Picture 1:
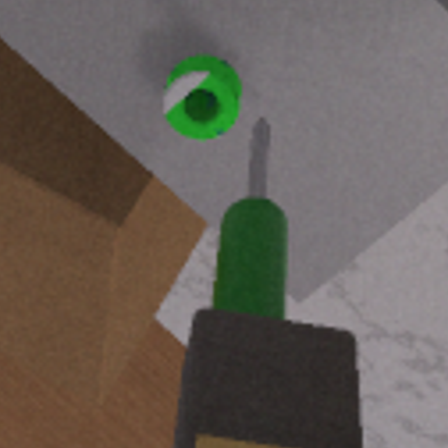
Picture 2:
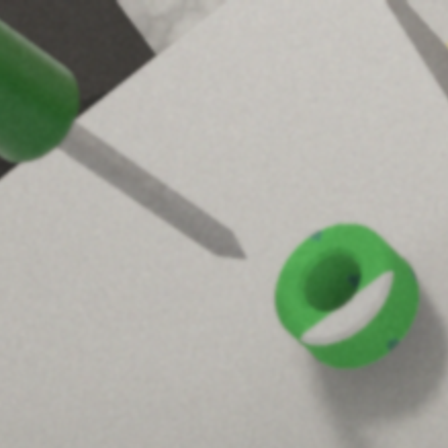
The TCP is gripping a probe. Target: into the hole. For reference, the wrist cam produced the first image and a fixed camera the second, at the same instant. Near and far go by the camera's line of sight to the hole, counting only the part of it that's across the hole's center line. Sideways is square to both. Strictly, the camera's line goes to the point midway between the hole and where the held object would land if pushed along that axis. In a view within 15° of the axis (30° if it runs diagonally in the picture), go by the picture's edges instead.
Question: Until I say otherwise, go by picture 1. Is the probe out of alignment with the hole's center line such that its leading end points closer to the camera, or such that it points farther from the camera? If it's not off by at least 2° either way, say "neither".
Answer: farther
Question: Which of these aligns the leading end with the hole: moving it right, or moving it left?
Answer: left
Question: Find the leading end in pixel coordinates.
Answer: [262, 117]
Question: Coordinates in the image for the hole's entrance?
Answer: [201, 107]
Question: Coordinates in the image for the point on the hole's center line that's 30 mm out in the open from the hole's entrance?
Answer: [180, 235]
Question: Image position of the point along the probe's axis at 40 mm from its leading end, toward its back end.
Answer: [251, 272]
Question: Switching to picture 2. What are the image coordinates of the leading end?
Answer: [245, 258]
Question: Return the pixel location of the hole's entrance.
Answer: [330, 280]
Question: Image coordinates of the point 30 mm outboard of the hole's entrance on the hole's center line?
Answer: [136, 100]
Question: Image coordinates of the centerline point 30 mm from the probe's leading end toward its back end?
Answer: [35, 113]
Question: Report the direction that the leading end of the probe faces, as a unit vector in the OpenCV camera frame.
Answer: [0.55, 0.27, 0.79]
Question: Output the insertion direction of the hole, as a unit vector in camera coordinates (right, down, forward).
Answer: [0.52, 0.36, 0.77]
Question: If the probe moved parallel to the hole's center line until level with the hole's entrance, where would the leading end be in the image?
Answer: [246, 259]
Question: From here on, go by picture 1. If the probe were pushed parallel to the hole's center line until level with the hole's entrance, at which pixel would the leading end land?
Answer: [262, 117]
